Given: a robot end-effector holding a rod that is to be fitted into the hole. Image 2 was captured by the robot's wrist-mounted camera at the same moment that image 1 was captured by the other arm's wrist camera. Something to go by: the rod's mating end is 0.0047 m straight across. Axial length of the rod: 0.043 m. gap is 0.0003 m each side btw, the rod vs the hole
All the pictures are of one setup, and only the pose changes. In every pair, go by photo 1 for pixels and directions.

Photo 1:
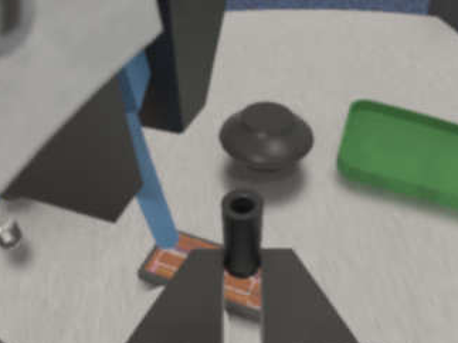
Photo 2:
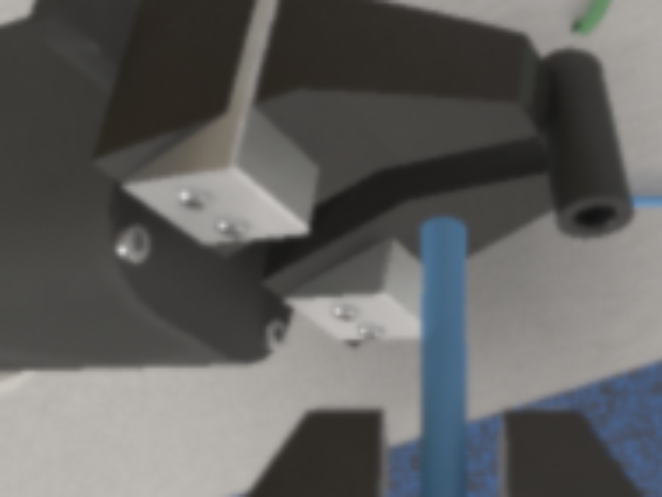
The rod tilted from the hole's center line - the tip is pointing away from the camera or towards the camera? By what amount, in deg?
Away, 3°
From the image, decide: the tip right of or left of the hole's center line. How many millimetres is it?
Left, 16.1 mm
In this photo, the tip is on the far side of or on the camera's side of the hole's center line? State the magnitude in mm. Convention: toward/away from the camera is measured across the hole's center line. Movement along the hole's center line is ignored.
Camera's side, 12.0 mm
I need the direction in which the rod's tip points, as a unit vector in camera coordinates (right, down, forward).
[0.09, 0.58, 0.81]

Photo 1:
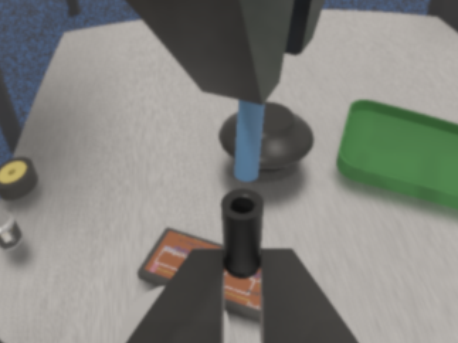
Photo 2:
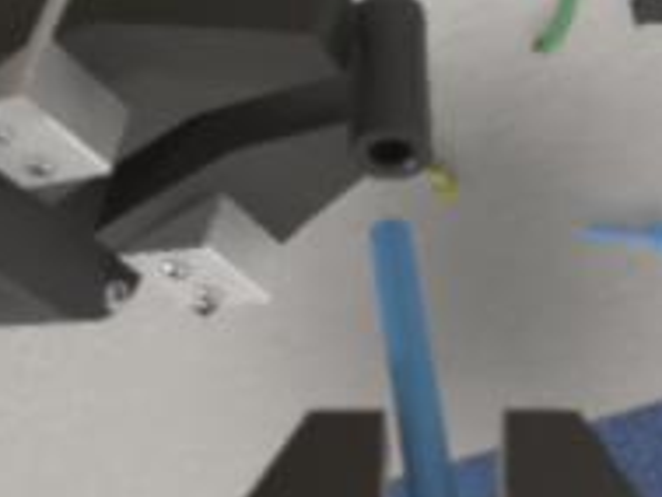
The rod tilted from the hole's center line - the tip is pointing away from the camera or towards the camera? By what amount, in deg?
Towards, 5°
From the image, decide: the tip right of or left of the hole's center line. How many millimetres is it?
Right, 0.8 mm
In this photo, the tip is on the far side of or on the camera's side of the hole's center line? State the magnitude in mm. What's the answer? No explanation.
Camera's side, 0.9 mm
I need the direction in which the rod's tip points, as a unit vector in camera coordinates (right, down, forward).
[-0.05, 0.70, 0.71]

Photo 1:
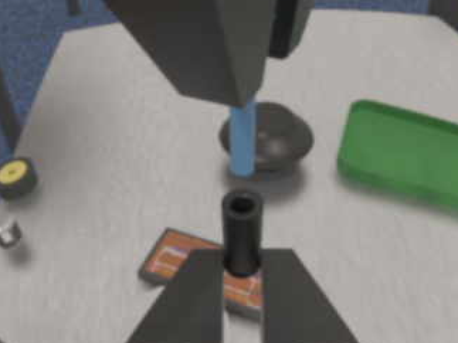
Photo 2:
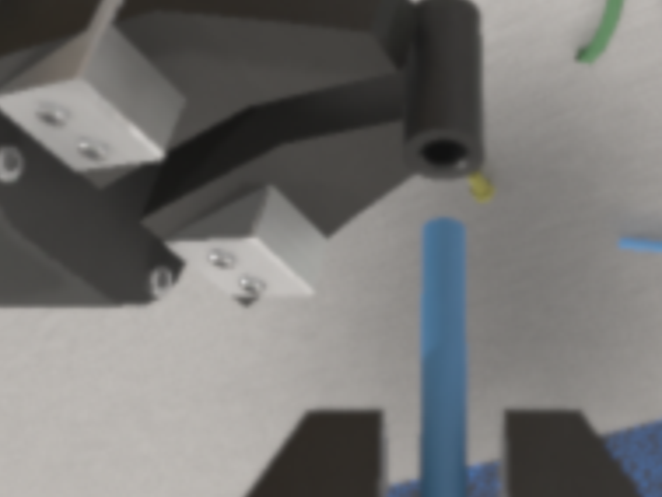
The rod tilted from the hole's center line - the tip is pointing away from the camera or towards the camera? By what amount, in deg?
0°
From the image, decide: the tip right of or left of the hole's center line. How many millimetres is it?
0.0 mm
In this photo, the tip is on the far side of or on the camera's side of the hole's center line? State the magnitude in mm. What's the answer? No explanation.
0.0 mm
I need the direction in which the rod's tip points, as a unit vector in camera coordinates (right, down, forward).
[0.00, 0.63, 0.78]
